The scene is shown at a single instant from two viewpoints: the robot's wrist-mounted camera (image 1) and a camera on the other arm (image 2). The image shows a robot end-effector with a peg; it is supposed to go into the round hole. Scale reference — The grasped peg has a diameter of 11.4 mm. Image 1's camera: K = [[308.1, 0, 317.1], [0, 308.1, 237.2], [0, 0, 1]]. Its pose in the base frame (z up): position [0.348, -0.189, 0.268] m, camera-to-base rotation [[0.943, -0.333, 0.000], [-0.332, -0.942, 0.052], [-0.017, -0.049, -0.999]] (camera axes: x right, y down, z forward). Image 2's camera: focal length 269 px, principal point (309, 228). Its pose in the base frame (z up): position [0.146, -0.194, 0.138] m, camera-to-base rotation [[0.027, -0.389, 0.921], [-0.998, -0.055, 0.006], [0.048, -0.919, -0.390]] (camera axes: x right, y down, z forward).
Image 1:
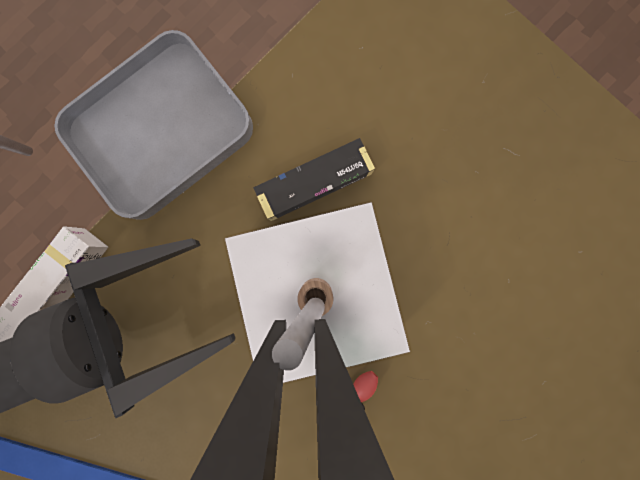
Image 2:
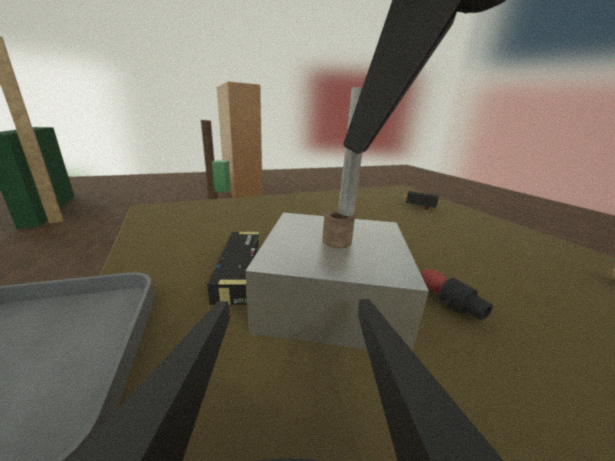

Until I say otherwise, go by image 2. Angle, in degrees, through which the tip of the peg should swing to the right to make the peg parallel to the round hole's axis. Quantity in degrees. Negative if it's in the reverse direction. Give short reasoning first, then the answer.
Tip at (345, 212)
50 mm back along its center line: (354, 141)
If it were straight, that would be at (353, 140)
The difference has a component of 1.4 px to the right
At about 1.56 px/mm, that's 1.4 / 1.56 = 0.9 mm
Its rear end leans asin(0.9 / 50) = 1° that way, so its tip points to the left
Answer: +1
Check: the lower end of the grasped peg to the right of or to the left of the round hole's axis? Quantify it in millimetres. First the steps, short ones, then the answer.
Tip at (345, 212), round hole at (339, 215)
Gap along the axis ≈ 3.1 mm
Pushed straight in, it lands at (345, 216)
Its miss has a component of 6.0 px to the right
Scale that way ≈ 1.37 px/mm
Offset = 6.0 / 1.37 = 4.4 mm
Answer: Right, 4.4 mm
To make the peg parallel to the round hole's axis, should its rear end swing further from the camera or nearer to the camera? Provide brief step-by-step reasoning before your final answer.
If it were straight, the peg would be seen about 71° from end-on
It's seen about 65° from end-on
Its rear end leans 71 - 65 = 6° nearer to the camera, so its tip points further from the camera
Answer: Further
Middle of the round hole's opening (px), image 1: (315, 298)
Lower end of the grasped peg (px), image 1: (315, 306)
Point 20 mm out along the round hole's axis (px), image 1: (314, 304)
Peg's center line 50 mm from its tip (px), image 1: (301, 330)
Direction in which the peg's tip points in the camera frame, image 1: [0.12, 0.01, 0.99]
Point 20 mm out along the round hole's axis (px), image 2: (342, 188)
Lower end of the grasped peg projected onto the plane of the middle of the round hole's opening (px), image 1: (315, 306)
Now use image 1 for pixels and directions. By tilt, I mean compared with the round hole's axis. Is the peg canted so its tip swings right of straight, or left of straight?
Right
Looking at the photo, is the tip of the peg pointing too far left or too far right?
It's pointing too far right.
